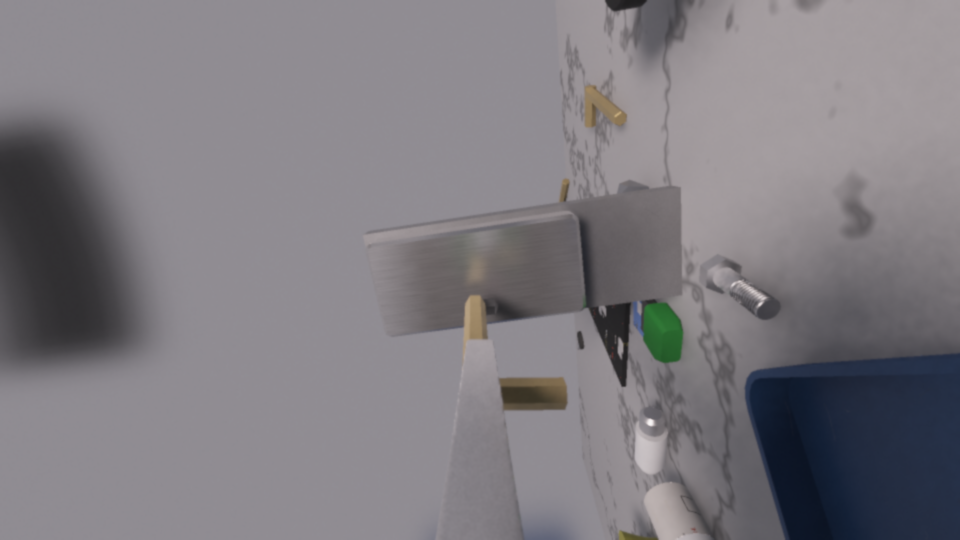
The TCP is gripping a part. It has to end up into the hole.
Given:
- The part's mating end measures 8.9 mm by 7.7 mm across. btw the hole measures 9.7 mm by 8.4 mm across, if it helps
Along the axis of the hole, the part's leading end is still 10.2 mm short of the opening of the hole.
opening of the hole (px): (488, 306)
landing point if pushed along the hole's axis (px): (475, 295)
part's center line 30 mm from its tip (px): (475, 331)
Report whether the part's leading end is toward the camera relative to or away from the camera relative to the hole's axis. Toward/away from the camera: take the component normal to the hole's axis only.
toward
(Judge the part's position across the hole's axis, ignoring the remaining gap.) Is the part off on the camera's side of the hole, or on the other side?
the camera's side
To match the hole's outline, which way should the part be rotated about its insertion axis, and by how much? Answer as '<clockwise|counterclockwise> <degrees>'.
counterclockwise 8.7
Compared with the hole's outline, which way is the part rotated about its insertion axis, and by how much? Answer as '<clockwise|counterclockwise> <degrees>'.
clockwise 8.7
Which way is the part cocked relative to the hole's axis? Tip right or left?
left
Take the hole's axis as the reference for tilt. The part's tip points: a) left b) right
a
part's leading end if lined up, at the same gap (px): (488, 315)
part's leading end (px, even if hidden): (475, 303)
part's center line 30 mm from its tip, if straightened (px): (472, 331)
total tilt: 2.0°
